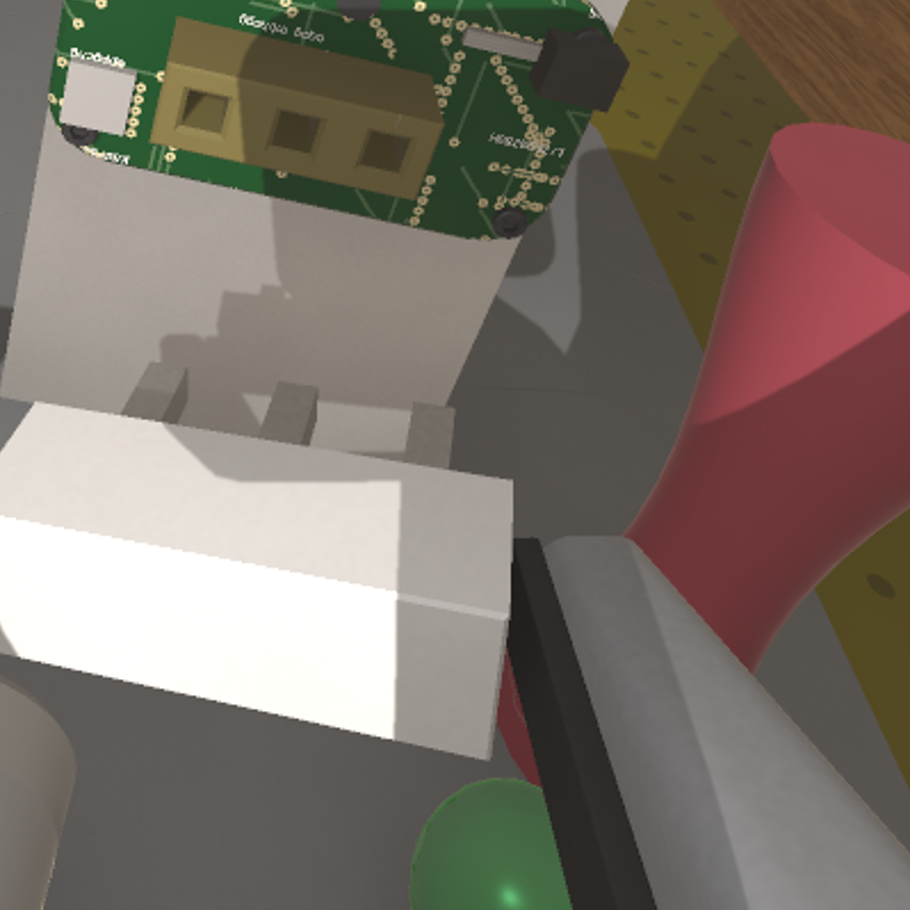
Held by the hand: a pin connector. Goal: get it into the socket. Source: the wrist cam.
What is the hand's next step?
Swing the pin connector's tail end 12° to the right and 7° further from the camera, pivoting on its leading end. Twist it 14° clockwise, as seen from its tail end. Then push it straight in.
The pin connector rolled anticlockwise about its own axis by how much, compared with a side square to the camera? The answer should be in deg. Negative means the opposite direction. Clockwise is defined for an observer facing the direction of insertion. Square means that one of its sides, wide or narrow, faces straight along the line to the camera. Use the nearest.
14
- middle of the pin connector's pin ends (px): [297, 400]
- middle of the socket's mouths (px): [295, 135]
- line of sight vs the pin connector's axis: 39°
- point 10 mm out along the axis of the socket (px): [297, 177]
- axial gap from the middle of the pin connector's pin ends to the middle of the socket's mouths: 47.2 mm
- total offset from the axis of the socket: 0.5 mm
